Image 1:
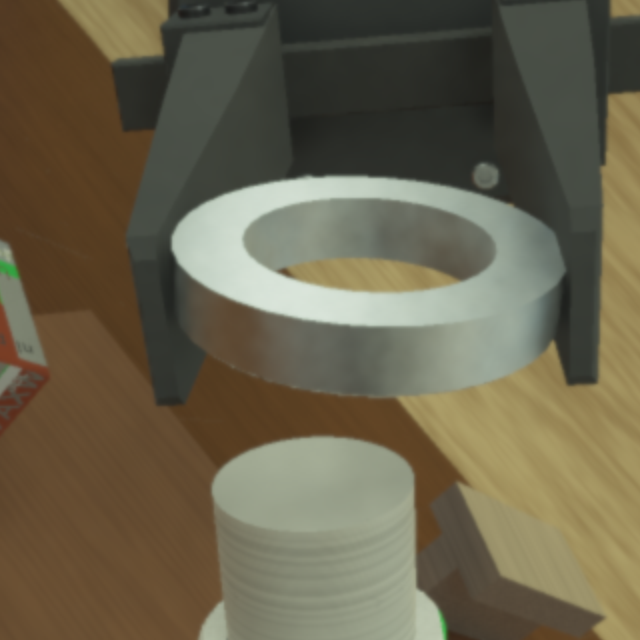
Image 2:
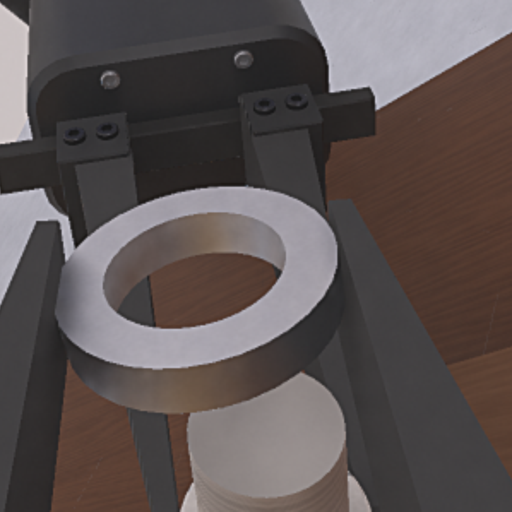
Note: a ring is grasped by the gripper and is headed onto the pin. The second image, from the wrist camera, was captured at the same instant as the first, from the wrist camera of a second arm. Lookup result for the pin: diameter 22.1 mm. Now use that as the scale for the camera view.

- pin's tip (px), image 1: (312,480)
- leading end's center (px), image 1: (365,305)
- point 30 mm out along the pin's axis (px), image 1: (296,209)
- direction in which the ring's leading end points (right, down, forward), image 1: [-0.03, 0.85, 0.52]
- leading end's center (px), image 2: (203,307)
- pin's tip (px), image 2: (265,427)
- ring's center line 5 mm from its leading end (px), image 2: (196,276)
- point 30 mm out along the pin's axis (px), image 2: (248,259)
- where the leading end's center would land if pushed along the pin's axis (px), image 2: (218,418)
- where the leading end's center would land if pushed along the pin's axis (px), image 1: (372,489)
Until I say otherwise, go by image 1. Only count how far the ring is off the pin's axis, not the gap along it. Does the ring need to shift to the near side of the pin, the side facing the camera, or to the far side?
far
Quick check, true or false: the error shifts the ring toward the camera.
True
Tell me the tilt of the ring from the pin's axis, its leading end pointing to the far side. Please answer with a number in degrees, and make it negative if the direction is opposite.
6
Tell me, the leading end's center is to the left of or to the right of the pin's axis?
right
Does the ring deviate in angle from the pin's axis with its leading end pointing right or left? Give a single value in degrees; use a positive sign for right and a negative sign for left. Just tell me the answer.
-5
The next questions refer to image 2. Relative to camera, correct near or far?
Near
